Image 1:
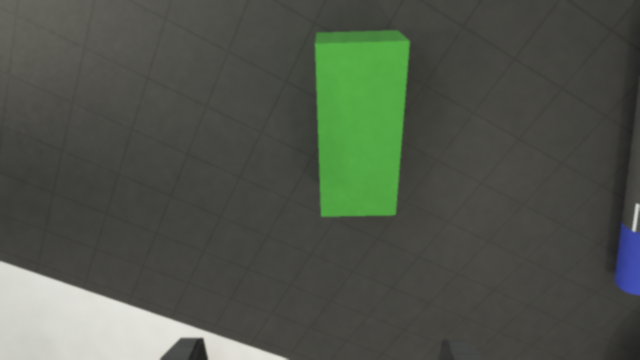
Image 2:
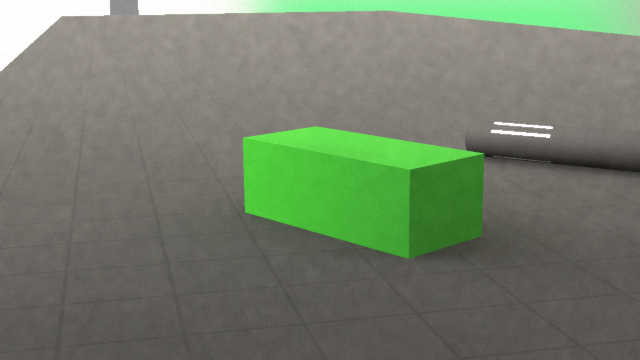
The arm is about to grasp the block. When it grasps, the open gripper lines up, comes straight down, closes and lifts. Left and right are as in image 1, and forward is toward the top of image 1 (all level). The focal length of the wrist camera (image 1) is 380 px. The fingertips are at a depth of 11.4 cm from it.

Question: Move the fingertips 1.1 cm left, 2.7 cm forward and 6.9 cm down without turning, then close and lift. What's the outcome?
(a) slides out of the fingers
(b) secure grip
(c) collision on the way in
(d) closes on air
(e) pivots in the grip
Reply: c

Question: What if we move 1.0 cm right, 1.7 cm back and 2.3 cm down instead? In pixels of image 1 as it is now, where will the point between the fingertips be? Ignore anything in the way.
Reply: (348, 330)

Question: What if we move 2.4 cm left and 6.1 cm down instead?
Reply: (269, 231)
